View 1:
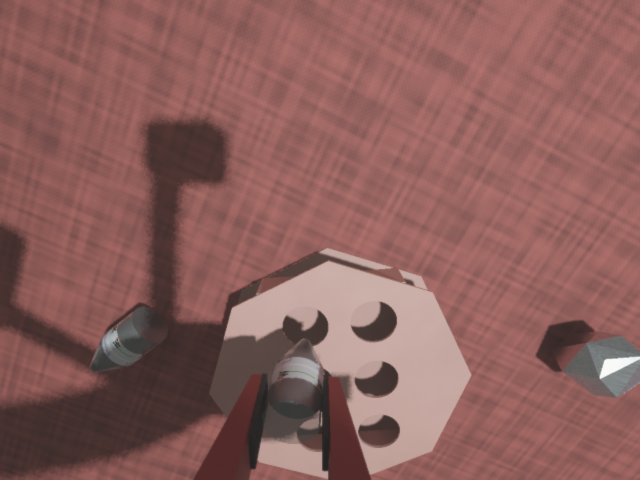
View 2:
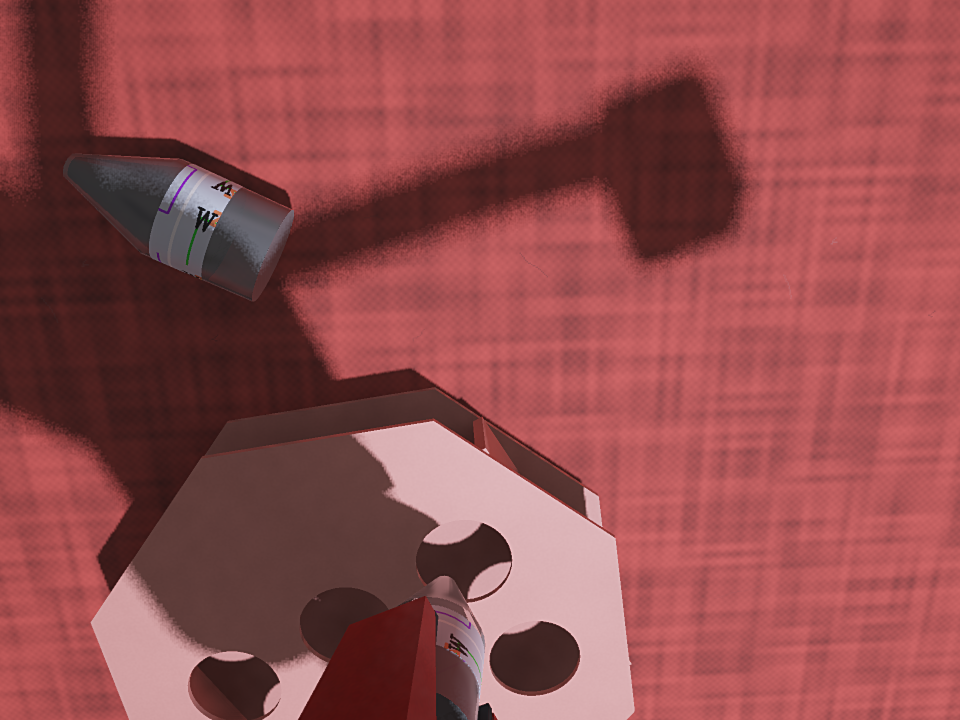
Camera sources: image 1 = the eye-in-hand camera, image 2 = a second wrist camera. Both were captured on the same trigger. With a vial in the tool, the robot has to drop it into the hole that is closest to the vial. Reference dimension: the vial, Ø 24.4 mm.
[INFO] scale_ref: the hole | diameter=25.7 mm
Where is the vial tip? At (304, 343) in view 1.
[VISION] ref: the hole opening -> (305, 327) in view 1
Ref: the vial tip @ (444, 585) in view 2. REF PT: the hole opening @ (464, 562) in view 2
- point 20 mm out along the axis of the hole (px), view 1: (303, 348)
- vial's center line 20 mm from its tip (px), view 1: (300, 370)
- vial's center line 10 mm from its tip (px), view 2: (439, 610)
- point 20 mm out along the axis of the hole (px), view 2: (465, 610)
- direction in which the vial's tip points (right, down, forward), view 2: [0.08, -0.30, 0.95]
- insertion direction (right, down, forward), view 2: [-0.04, -0.31, 0.95]
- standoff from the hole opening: 6.6 mm
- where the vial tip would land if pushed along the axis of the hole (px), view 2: (444, 570)
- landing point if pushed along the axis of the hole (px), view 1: (305, 336)

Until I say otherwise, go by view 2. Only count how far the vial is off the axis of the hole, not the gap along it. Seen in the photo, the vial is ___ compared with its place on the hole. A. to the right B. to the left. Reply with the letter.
B

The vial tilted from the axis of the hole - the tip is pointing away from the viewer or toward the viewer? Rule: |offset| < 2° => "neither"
neither

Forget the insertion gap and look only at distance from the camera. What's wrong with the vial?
Too far from the camera.

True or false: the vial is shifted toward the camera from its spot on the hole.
False

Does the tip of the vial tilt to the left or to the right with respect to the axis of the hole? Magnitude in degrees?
7° right

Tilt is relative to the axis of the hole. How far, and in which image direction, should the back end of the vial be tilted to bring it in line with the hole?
7° to the right
